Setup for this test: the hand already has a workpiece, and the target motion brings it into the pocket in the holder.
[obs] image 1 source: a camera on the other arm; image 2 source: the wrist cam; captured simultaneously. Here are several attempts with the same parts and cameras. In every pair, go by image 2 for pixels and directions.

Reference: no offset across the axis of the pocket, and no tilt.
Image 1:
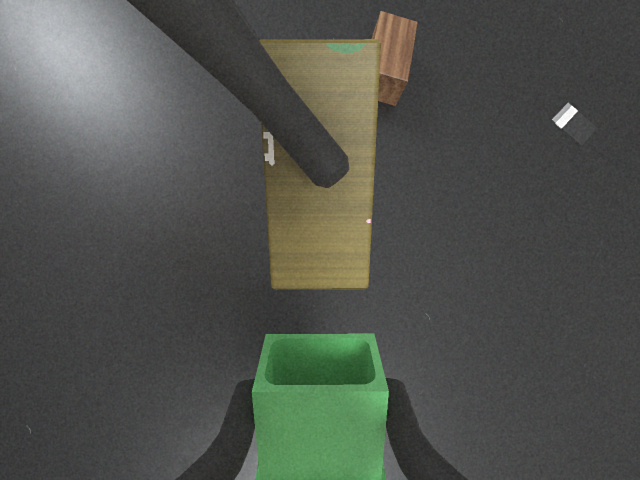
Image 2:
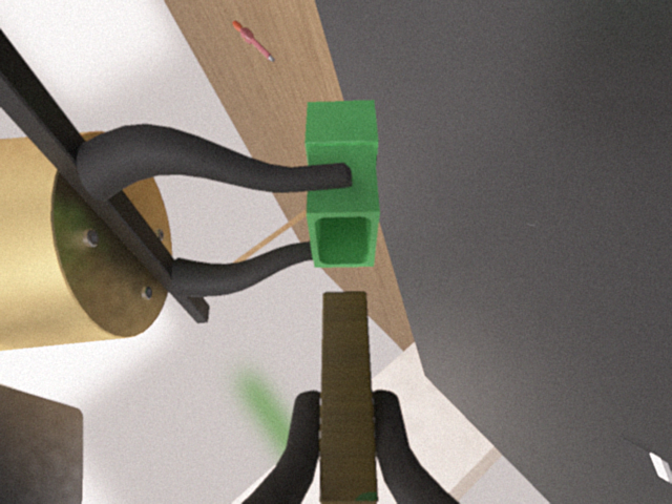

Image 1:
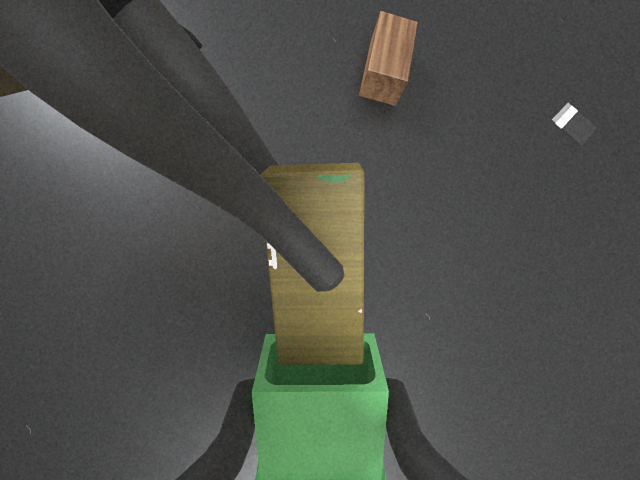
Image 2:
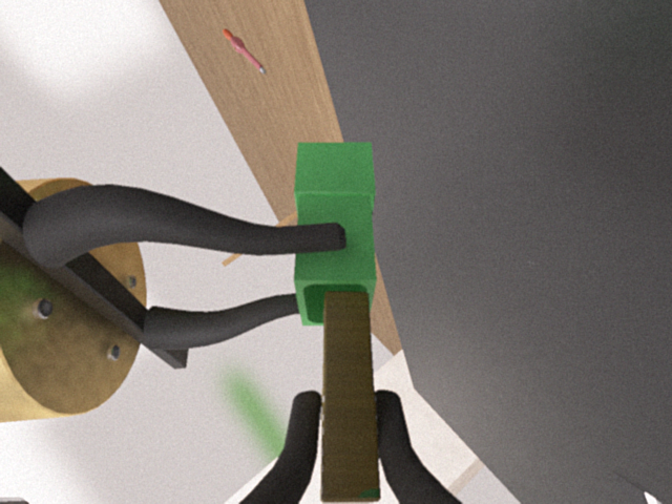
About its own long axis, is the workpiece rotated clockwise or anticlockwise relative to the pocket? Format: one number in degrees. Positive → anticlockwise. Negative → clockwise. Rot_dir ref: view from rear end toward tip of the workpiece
-3
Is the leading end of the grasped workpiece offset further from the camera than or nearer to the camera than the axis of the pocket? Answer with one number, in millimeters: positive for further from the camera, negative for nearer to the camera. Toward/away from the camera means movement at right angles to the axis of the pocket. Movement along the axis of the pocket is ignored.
0
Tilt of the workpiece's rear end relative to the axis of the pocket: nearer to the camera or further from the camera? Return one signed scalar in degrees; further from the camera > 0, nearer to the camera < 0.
-2
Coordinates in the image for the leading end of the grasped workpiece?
(344, 307)
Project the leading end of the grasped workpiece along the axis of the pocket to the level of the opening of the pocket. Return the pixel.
(344, 306)
